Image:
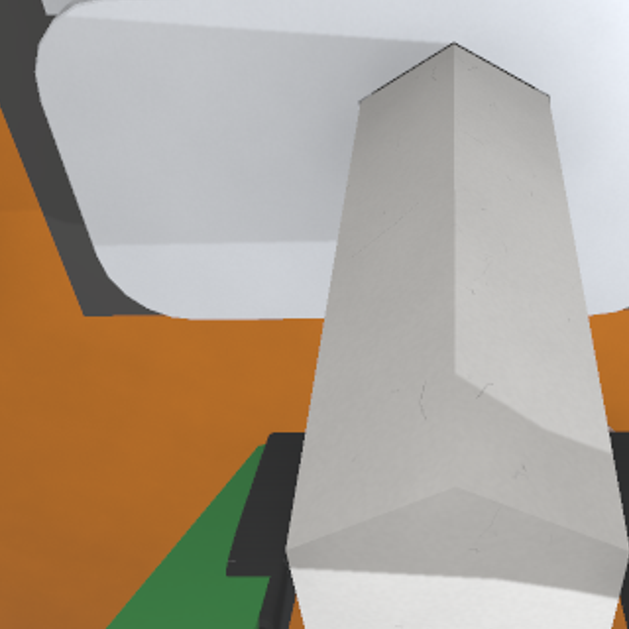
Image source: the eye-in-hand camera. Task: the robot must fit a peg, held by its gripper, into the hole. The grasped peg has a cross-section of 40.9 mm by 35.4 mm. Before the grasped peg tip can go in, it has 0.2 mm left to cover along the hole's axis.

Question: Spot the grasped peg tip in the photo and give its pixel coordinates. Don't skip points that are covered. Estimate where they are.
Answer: [454, 150]
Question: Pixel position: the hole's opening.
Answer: [454, 149]
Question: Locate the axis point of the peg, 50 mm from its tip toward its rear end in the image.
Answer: [455, 306]
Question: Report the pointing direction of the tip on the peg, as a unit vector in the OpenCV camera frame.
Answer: [0.03, -0.72, 0.70]
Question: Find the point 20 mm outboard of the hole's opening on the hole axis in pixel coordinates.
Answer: [454, 203]
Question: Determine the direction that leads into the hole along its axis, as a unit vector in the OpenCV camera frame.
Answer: [0.03, -0.72, 0.70]
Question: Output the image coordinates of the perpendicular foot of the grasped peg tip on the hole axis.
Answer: [454, 150]
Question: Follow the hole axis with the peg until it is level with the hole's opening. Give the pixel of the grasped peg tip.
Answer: [454, 149]
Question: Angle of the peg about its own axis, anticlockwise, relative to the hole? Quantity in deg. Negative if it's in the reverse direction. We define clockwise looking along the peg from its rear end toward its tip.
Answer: 0.0
